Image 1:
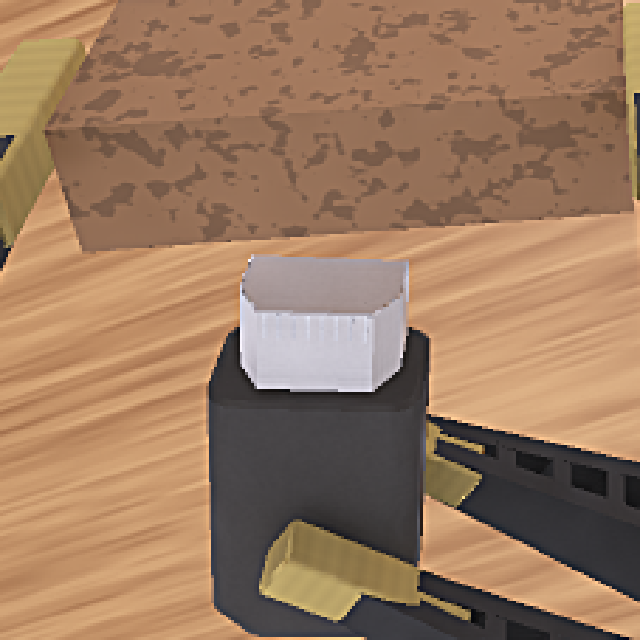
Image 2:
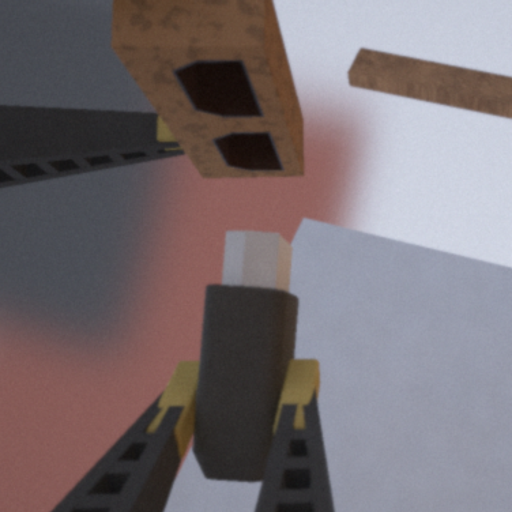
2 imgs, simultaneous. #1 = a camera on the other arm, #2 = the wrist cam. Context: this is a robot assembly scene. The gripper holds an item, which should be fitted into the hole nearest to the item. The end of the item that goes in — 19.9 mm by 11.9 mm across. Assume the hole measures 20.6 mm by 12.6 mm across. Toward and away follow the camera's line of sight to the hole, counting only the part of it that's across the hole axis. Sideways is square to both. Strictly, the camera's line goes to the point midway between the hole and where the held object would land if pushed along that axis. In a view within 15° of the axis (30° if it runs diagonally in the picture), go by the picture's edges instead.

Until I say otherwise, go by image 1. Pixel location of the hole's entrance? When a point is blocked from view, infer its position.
(257, 160)
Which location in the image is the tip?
(323, 283)
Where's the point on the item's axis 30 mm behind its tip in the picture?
(321, 472)
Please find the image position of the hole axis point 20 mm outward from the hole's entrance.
(287, 292)
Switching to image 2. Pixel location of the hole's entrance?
(248, 152)
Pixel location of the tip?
(260, 237)
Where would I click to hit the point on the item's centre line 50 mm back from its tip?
(242, 460)
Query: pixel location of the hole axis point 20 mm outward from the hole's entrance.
(248, 234)
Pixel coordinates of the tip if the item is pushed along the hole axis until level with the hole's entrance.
(259, 146)
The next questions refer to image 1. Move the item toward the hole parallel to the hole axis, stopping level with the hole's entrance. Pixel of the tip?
(293, 141)
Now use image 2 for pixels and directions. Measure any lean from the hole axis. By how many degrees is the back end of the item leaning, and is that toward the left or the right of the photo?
5°, toward the left.
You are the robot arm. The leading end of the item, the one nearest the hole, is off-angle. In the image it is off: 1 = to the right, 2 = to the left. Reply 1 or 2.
1
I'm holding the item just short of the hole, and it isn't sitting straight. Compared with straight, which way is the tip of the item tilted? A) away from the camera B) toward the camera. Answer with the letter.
B
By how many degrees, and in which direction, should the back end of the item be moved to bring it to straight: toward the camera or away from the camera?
9°, toward the camera
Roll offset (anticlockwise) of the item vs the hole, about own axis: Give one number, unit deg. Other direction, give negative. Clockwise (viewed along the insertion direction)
0
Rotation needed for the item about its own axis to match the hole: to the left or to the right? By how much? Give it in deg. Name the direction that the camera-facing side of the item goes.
0°
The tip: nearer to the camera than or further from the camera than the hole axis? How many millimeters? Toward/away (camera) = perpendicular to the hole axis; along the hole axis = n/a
Nearer, 4.1 mm
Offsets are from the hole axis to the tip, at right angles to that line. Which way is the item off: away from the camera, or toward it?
toward
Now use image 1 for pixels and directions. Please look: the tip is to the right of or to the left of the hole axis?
Right
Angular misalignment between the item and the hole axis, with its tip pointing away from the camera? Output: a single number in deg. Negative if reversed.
4
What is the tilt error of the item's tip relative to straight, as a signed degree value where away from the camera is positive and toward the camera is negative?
+4°
